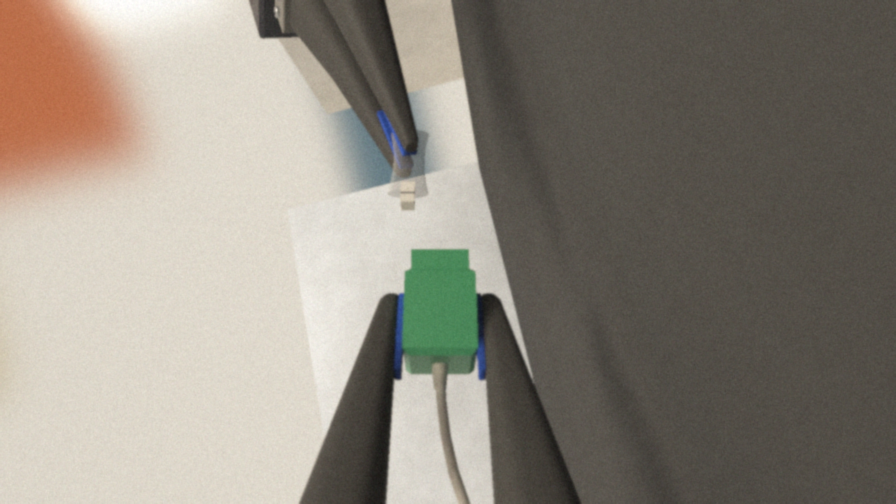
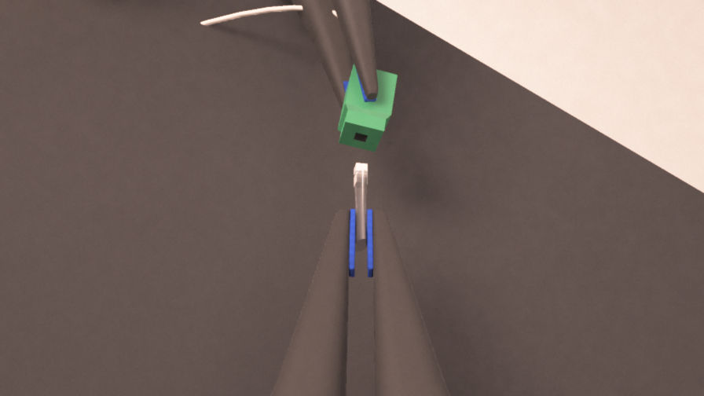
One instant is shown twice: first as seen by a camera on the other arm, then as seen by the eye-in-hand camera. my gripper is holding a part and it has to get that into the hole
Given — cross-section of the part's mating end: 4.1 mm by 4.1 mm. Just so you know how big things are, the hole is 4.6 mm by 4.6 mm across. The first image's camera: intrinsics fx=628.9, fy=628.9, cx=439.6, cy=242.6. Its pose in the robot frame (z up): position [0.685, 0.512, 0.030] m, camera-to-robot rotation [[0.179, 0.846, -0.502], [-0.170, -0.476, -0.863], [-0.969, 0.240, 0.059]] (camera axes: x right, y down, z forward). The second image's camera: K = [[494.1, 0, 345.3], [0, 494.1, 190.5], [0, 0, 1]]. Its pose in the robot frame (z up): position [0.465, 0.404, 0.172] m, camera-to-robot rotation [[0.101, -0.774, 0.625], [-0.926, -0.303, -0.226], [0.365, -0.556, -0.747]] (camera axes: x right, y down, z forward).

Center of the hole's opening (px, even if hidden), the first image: (440, 262)
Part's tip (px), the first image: (407, 205)
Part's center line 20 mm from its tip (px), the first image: (409, 157)
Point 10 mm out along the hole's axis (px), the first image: (440, 230)
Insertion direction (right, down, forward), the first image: [0.00, 0.88, -0.48]
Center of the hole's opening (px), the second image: (360, 137)
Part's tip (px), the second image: (360, 166)
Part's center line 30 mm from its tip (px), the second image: (360, 244)
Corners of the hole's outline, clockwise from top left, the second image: (356, 132), (367, 135), (365, 142), (353, 139)
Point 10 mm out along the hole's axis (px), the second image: (356, 158)
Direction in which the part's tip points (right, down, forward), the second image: [0.01, -0.89, 0.46]
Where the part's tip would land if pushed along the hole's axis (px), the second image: (368, 124)
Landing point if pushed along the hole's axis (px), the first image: (405, 263)
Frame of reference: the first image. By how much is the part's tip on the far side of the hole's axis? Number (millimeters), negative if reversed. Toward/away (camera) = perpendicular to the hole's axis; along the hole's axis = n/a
1
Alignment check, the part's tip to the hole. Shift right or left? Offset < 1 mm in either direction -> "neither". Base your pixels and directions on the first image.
Right
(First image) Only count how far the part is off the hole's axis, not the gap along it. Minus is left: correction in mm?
9 mm
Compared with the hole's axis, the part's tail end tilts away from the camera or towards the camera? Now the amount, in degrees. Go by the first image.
Away, 9°
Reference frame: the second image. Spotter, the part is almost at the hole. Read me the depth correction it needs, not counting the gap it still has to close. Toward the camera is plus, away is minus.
-9 mm
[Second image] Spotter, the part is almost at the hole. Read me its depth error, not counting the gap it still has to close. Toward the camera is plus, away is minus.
+9 mm
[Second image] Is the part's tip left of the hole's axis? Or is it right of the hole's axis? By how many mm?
Right, 2 mm
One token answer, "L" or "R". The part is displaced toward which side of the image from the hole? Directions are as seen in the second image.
R
